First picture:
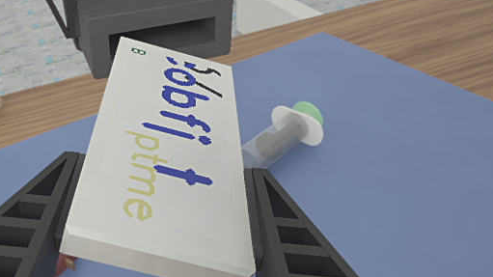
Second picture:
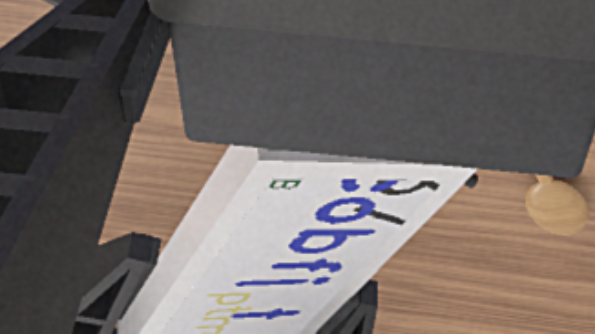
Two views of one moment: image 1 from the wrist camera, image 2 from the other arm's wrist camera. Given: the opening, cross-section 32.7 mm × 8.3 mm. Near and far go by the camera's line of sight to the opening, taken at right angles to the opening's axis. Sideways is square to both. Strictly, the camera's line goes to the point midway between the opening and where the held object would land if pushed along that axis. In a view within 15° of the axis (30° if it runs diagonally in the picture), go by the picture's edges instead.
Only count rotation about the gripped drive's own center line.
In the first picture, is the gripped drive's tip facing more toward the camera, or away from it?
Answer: away
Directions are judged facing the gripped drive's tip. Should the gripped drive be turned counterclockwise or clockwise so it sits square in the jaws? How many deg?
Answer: 12.2° clockwise
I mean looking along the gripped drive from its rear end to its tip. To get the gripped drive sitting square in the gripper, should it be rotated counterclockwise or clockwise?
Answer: counterclockwise
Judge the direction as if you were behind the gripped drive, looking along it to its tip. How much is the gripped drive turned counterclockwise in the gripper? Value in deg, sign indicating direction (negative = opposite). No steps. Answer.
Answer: -12.2
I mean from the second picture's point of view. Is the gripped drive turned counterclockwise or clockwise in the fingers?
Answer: counterclockwise
